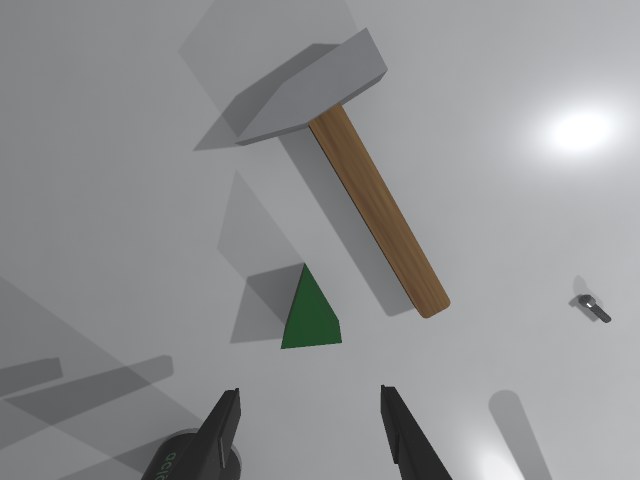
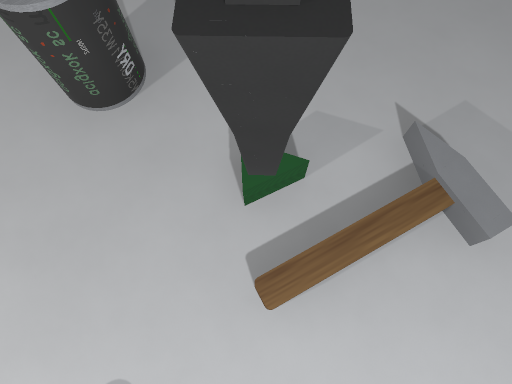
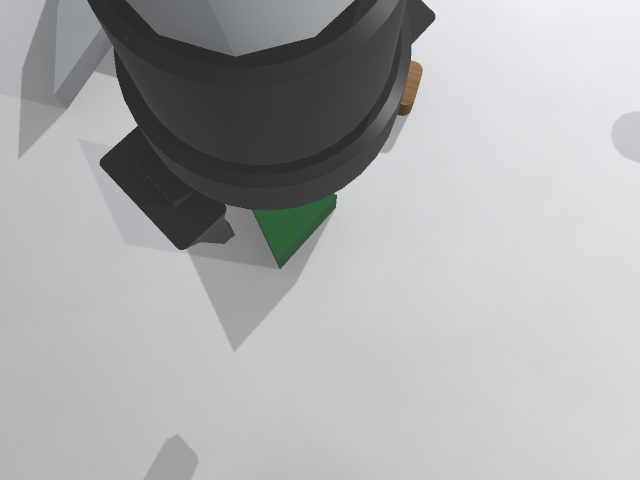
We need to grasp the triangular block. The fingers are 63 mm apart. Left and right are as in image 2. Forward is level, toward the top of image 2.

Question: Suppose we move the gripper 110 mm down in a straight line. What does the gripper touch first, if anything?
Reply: The table
